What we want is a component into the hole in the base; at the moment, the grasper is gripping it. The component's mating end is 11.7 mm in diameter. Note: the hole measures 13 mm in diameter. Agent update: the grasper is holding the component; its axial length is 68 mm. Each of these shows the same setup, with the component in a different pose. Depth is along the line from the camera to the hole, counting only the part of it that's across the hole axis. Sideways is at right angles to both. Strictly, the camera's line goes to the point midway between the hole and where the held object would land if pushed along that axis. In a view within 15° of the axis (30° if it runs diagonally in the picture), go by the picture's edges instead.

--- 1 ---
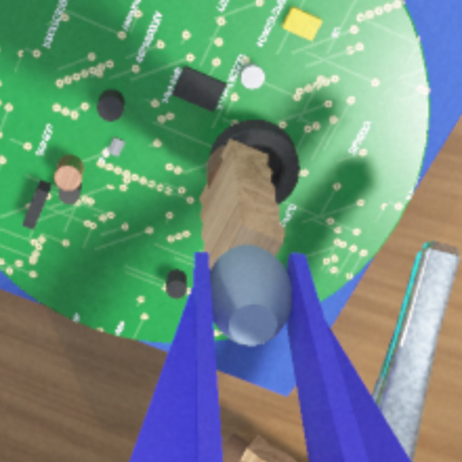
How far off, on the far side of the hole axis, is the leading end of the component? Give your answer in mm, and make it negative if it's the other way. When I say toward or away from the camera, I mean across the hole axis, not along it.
-3.0

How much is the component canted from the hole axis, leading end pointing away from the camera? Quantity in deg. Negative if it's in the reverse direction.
0

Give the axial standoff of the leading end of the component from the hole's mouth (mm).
1.7 mm

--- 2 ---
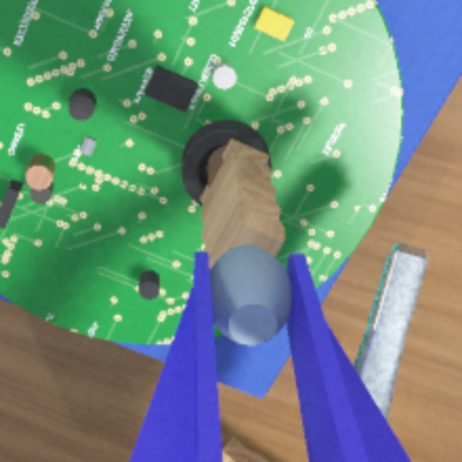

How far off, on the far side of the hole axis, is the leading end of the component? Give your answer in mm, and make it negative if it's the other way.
-1.4

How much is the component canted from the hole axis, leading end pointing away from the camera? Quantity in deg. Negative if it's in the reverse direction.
0

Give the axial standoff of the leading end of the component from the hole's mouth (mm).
0.2 mm

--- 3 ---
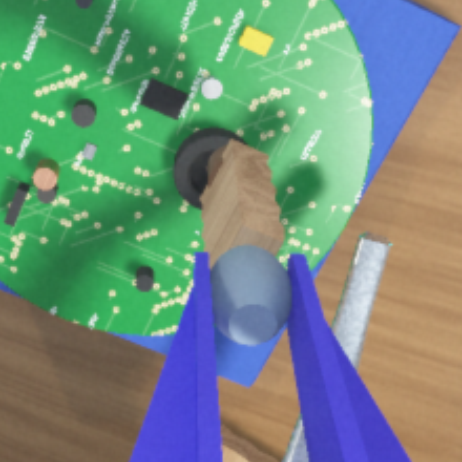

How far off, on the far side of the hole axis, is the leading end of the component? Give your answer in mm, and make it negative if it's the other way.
-10.4

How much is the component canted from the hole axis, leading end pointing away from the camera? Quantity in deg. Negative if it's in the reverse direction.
-2

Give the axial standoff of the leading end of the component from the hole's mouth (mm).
23.1 mm

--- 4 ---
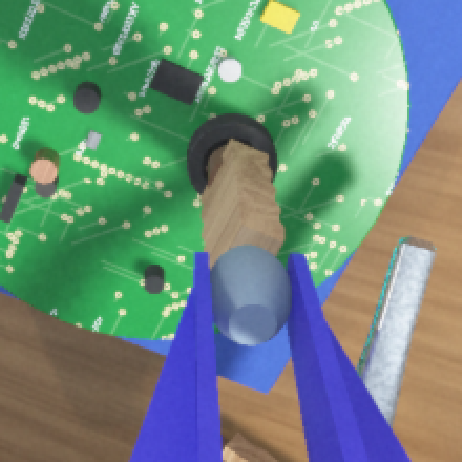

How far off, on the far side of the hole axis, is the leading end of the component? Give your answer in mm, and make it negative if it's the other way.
0.0

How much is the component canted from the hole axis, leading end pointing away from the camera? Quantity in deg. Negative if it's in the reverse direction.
0

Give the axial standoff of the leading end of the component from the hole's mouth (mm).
0.1 mm

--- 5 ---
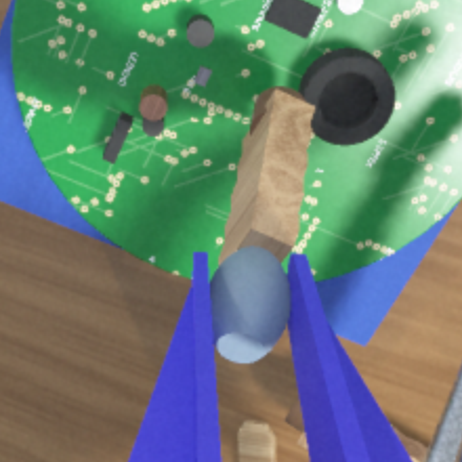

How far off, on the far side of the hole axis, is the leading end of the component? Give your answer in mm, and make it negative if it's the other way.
-6.4

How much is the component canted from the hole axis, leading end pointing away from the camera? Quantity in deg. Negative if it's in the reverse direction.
-13

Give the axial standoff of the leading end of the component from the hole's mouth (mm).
4.2 mm

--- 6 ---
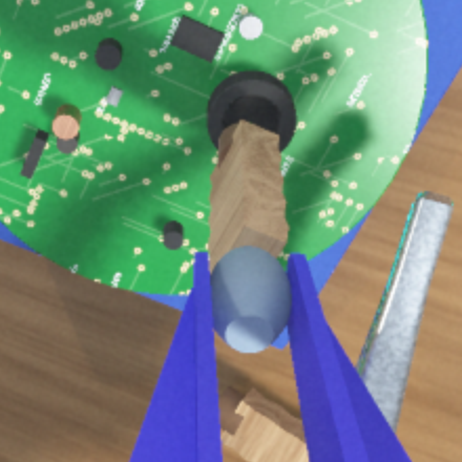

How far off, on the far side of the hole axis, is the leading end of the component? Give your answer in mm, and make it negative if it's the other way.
1.6

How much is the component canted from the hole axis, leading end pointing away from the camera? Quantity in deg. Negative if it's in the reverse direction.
-4

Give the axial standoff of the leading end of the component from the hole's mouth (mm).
7.8 mm
